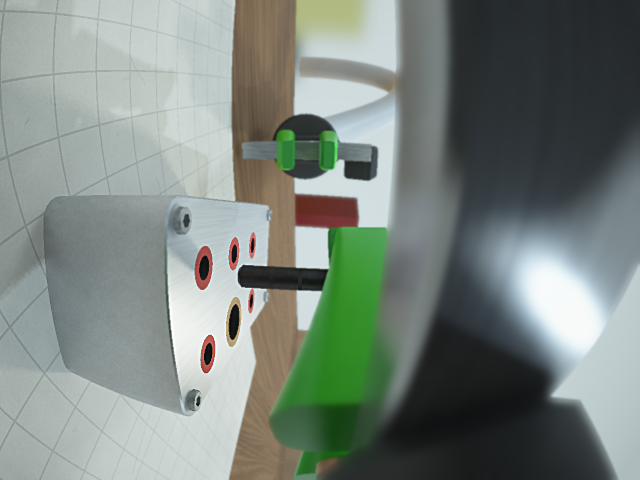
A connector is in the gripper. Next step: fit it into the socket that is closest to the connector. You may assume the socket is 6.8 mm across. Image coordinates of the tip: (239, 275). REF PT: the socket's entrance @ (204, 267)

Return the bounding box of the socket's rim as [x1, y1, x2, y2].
[198, 255, 209, 280]
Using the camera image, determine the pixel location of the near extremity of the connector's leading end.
(237, 275)
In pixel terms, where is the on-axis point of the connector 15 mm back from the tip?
(293, 278)
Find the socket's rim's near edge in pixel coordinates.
(199, 267)
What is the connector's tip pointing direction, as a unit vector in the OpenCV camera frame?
[-1.00, -0.04, -0.03]
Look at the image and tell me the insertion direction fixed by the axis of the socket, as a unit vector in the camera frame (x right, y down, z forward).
[-1.00, -0.07, 0.01]
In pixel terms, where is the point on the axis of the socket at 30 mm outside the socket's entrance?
(315, 277)
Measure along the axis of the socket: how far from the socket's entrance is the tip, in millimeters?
8.8 mm
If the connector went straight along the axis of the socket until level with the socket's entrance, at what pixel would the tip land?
(210, 272)
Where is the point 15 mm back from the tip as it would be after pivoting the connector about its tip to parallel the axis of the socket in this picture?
(292, 280)
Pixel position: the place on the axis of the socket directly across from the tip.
(234, 271)
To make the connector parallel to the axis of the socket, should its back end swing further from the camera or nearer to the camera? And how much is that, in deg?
2.2° nearer
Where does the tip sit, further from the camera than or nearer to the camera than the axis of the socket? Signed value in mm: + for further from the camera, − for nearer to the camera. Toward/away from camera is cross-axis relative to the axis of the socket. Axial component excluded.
4.7
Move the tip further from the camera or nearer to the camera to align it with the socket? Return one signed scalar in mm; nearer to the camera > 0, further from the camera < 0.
4.7
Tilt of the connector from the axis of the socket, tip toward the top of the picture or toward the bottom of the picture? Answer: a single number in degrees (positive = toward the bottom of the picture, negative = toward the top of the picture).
1.9
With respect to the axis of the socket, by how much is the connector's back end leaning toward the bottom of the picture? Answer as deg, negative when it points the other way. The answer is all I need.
-1.9
